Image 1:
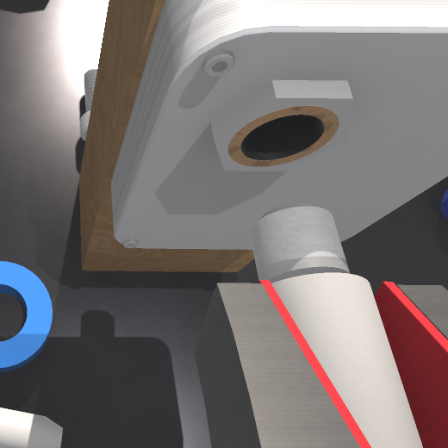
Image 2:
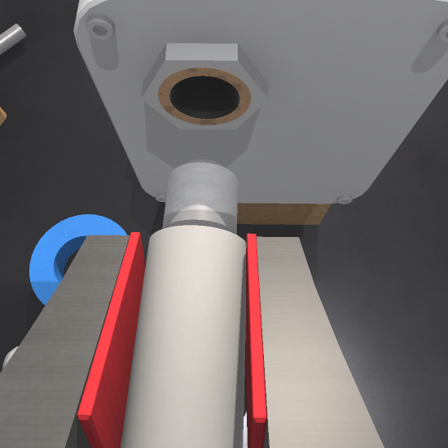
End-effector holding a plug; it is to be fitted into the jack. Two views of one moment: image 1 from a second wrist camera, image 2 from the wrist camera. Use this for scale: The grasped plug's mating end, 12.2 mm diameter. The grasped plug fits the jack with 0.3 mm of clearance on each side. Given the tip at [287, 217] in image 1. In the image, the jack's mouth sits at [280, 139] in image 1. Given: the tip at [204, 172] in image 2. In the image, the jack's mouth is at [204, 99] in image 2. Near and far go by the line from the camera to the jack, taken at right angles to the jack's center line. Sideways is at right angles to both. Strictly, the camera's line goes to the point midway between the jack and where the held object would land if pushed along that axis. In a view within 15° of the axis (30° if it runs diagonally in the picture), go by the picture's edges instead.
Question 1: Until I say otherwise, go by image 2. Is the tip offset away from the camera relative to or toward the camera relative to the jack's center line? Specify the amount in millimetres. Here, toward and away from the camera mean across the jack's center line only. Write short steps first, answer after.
Image 2: tip at [204, 172], jack at [204, 99]
Image 1: tip at [287, 217], jack at [280, 139]
Let g be the gap along the axis, d the offset away from image 2's camera, and s the offset to the right in image 2
s ≈ 0.4 mm
In image 2 it looks 12.6 mm out along the axis: 0.8 g + 0.59 d = 12.6
In image 1 it looks -1.6 mm across the axis (right is positive): -0.61 d + 0.8 s = -1.6
Solving: g = 13.4 mm, d = 3.1 mm
Answer: 3.1 mm away

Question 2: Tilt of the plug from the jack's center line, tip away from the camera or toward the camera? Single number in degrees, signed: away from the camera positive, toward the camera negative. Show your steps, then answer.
If it were straight, the plug would be seen about 63° from end-on
It's seen about 58° from end-on
Its tail end leans 63 - 58 = 5° toward the camera, so its tip points away from the camera
Answer: +5

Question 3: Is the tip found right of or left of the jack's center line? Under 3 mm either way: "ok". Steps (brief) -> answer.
Tip at [204, 172], jack at [204, 99]
Gap along the axis ≈ 13.3 mm
Pushed straight in, it lands at [206, 109]
Its miss has a component of 2.3 px right
Scale that way ≈ 5.42 px/mm
Offset = 2.3 / 5.42 = 0.4 mm
Answer: ok
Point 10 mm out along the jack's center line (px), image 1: [292, 190]
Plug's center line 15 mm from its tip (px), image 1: [308, 300]
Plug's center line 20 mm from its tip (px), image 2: [195, 281]
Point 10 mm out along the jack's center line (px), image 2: [202, 147]
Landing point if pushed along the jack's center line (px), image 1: [272, 150]
